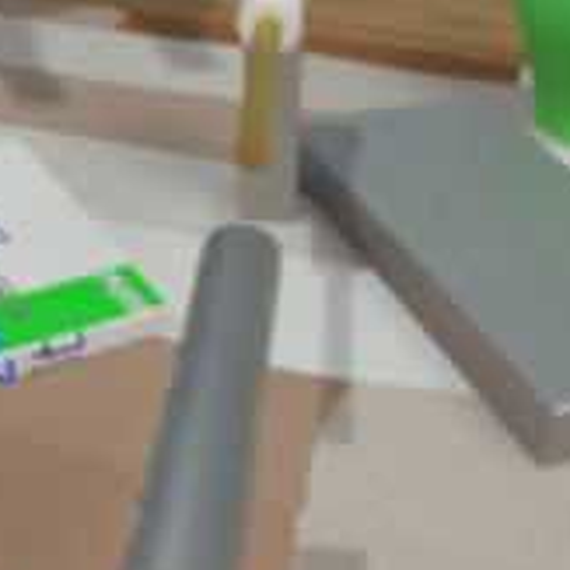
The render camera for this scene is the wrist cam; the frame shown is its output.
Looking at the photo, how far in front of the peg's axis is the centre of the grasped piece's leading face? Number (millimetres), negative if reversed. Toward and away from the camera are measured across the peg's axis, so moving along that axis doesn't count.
-2.3
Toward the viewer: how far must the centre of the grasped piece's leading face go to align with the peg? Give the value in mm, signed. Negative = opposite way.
2.3
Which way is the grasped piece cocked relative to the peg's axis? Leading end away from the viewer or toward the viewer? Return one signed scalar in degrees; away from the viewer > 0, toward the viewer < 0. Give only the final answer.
-5
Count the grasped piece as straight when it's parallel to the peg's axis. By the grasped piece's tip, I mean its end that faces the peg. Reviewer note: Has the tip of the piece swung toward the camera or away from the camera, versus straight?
The tip has swung 5° toward the camera.
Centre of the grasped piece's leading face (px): (241, 256)
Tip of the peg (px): (251, 155)
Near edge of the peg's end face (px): (253, 138)
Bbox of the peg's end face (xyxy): [232, 138, 270, 172]
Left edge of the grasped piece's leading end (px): (200, 249)
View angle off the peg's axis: 27 degrees
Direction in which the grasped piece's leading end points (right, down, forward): [0.18, -0.63, 0.76]
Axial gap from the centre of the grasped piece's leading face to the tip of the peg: 26.1 mm
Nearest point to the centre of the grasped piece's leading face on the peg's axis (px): (239, 241)
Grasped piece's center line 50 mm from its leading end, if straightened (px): (205, 510)
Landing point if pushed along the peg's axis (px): (253, 169)
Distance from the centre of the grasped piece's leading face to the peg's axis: 2.4 mm
